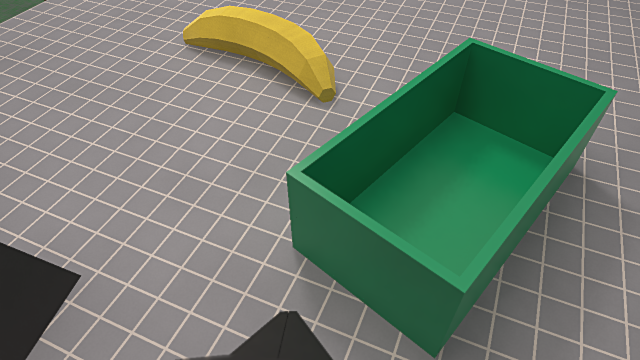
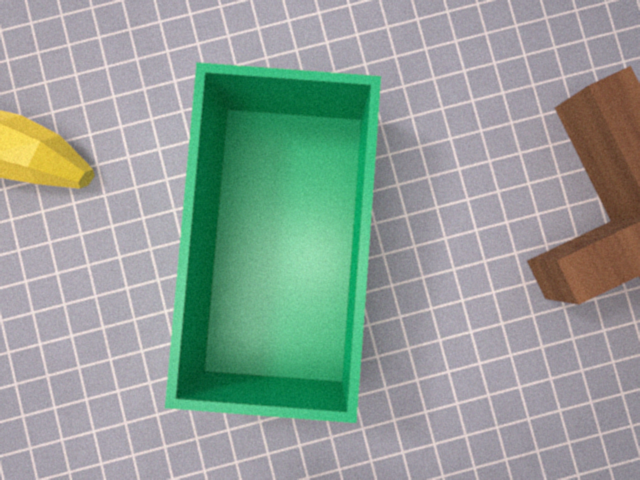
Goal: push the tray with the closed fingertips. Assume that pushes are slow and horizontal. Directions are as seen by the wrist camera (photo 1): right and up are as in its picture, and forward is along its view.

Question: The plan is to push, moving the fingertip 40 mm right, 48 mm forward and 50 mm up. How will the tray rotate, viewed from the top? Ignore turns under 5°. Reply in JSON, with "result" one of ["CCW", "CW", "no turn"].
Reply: {"result": "CW"}
